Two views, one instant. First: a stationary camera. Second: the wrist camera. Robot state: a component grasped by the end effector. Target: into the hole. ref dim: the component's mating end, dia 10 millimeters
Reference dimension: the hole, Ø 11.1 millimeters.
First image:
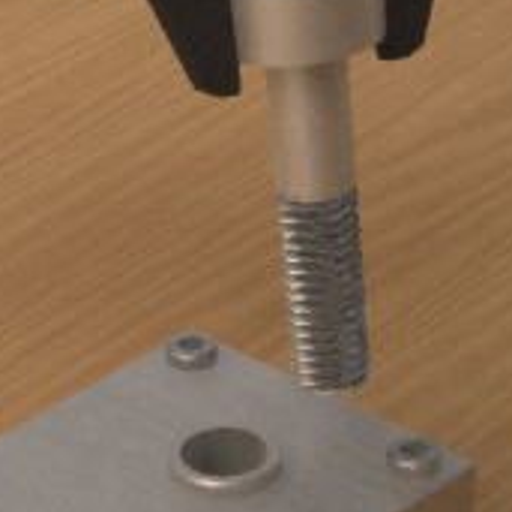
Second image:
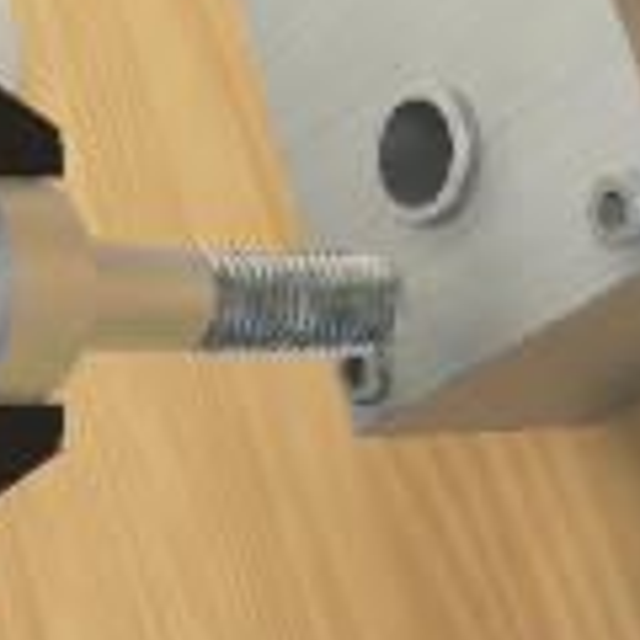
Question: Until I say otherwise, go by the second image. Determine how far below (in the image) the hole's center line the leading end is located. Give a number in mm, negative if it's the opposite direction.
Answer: +15.0
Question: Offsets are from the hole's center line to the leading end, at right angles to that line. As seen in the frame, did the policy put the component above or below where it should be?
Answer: Below
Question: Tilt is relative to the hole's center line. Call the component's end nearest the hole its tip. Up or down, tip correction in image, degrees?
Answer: Up 2°
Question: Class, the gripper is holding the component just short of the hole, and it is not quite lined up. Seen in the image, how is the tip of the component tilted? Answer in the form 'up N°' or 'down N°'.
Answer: down 2°
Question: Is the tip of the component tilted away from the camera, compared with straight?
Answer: Yes
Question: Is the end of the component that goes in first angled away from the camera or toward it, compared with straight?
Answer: away
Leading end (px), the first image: x=332, y=380
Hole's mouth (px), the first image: x=224, y=452
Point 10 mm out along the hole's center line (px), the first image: x=223, y=382
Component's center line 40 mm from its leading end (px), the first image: x=306, y=63
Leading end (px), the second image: x=370, y=306
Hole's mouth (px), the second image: x=414, y=153
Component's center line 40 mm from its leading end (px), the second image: x=49, y=292
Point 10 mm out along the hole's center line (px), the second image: x=334, y=150
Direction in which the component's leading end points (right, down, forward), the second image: [0.77, 0.03, 0.63]
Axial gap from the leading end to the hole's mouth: 6.0 mm
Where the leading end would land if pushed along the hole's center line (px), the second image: x=418, y=305
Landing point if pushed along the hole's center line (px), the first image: x=331, y=422
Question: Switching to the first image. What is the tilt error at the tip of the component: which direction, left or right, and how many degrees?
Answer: Right, 5°
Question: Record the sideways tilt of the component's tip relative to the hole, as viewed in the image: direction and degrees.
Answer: Right, 5°
